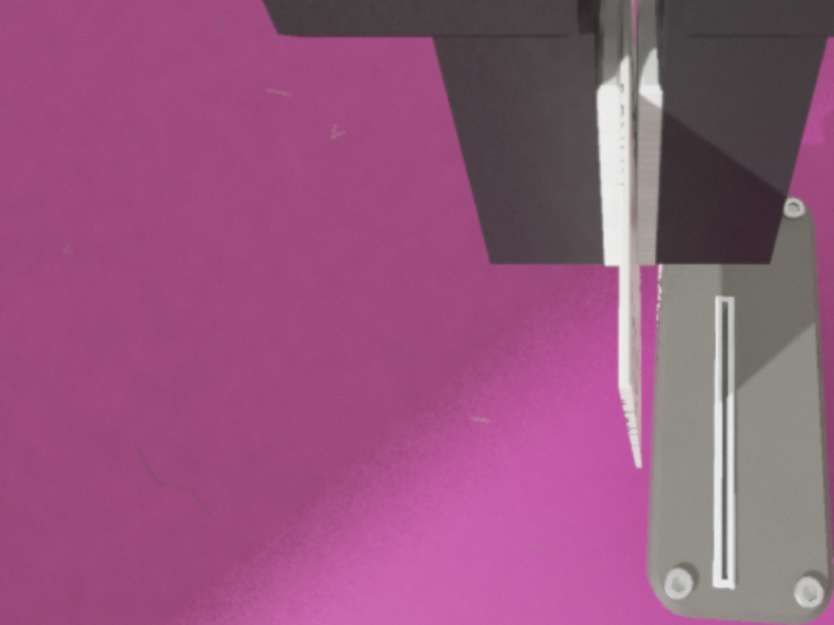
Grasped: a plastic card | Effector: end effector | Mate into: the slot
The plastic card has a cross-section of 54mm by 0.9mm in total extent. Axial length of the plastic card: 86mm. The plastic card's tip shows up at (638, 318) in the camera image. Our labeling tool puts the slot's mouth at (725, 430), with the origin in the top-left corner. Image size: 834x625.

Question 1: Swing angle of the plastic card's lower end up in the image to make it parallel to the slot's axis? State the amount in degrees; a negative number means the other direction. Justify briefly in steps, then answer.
Lower end at (638, 318)
50 mm back along its center line: (633, 224)
If it were straight, that would be at (641, 212)
The difference has a component of 11.6 px down in the image
At about 6.9 px/mm, that's 11.6 / 6.9 = 1.7 mm
Its upper end leans asin(1.7 / 50) = 2° that way, so its lower end points up in the image
Answer: -2
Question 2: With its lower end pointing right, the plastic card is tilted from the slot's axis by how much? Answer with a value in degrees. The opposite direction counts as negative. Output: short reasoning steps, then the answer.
Lower end at (638, 318)
50 mm back along its center line: (633, 224)
If it were straight, that would be at (641, 212)
The difference has a component of 8.5 px left
At about 7.55 px/mm, that's 8.5 / 7.55 = 1.1 mm
Its upper end leans asin(1.1 / 50) = 1° that way, so its lower end points right
Answer: 1
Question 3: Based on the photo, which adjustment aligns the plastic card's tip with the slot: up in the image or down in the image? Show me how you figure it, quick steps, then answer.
Lower end at (638, 318), slot at (725, 430)
Gap along the axis ≈ 17.5 mm
Pushed straight in, it lands at (637, 341)
Its miss has a component of 88.3 px up in the image
Scale that way ≈ 4.83 px/mm
Offset = 88.3 / 4.83 = 18.3 mm
Answer: Down
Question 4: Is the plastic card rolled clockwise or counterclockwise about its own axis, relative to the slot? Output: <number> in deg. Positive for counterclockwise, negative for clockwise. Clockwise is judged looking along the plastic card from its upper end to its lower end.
3
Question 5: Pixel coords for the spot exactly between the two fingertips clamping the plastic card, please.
(630, 204)
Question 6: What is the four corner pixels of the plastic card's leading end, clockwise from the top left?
(635, 197), (639, 197), (641, 458), (636, 458)
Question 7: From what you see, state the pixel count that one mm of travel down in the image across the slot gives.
5.1
